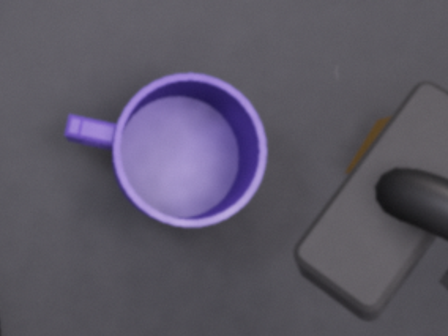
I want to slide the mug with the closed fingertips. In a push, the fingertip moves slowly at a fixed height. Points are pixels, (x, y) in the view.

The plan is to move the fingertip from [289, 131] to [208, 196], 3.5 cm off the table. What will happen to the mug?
It slides, and turns clockwise by about 30° (seen from above).
